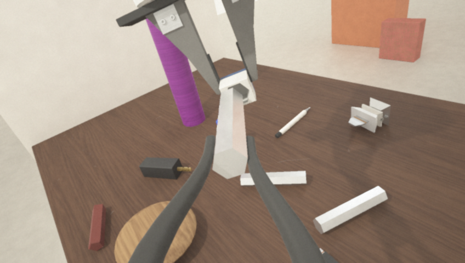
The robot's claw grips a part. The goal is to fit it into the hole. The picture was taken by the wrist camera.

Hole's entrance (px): [238, 94]
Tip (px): [230, 99]
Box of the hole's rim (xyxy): [226, 83, 249, 105]
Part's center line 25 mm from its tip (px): [230, 112]
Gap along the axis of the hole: 0.004 m
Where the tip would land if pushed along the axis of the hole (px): [231, 97]
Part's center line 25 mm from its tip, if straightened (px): [230, 114]

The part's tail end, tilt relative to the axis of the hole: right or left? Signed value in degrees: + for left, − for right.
-0.2

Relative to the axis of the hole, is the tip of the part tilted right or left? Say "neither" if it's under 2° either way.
neither

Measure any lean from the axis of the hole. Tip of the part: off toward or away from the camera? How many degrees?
Away, 2.4°

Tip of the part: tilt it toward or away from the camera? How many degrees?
Toward, 2.4°

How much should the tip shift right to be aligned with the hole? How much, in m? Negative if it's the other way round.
0.005

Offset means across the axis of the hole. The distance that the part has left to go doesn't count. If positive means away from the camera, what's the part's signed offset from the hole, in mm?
+2 mm
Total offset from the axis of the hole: 0.006 m
